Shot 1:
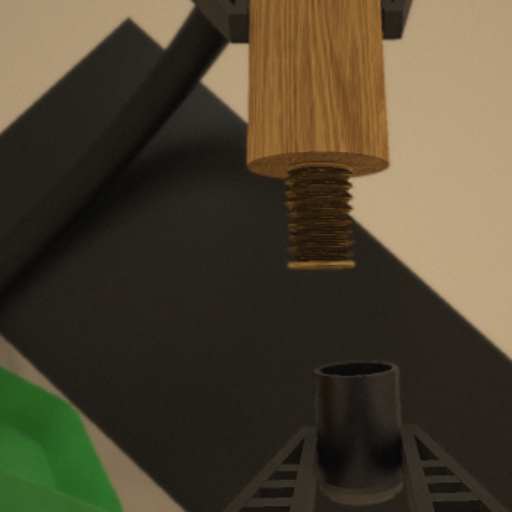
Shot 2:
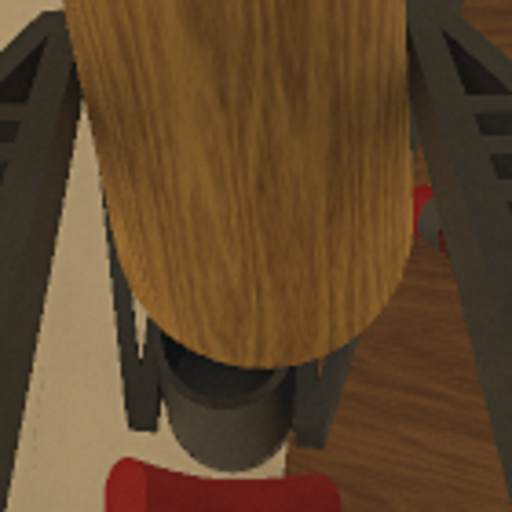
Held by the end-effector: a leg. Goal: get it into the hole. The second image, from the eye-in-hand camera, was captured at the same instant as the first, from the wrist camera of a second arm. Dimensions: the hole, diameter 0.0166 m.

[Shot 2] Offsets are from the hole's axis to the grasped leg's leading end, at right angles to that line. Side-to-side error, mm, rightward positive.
6.4 mm
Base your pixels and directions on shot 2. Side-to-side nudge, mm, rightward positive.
-6.4 mm
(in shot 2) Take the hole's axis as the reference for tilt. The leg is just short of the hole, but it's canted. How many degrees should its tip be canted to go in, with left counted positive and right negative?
+2°
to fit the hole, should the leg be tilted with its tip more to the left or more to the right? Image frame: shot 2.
left
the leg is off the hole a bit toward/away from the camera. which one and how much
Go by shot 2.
toward, 3.3 mm
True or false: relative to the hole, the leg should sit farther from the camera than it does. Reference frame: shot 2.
True
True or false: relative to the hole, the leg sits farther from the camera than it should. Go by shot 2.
False
